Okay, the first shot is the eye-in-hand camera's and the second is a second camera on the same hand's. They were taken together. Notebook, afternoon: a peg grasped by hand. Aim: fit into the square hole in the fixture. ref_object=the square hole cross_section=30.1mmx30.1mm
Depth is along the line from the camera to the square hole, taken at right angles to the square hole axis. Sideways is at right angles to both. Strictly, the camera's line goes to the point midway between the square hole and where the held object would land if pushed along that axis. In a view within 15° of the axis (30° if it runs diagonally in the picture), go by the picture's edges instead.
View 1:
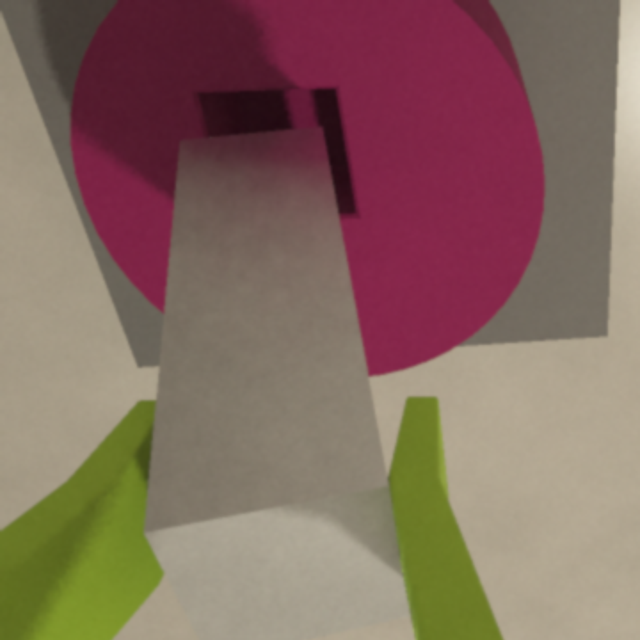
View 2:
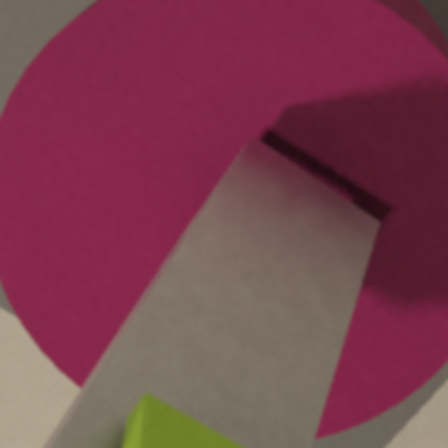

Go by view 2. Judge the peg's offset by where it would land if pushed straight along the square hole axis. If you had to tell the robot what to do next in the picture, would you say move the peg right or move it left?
I'd say move it right.
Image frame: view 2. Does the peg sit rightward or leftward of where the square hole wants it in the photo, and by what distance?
Leftward, 2.7 mm
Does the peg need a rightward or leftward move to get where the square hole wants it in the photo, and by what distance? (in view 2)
Rightward, 2.7 mm
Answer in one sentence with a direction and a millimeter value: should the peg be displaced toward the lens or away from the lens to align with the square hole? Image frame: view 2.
It should be displaced 3.6 mm away from the lens.
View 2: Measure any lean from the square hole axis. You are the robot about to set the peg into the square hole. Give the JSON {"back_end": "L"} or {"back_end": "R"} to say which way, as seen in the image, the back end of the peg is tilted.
{"back_end": "L"}
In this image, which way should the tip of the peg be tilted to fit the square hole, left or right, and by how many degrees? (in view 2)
Left, 9 degrees
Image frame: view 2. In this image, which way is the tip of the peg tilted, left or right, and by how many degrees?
Right, 9 degrees
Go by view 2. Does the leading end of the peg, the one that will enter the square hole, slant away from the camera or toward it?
toward
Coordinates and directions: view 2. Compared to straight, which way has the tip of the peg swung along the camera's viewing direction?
Toward the camera
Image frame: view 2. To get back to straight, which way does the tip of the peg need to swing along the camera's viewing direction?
Away from the camera
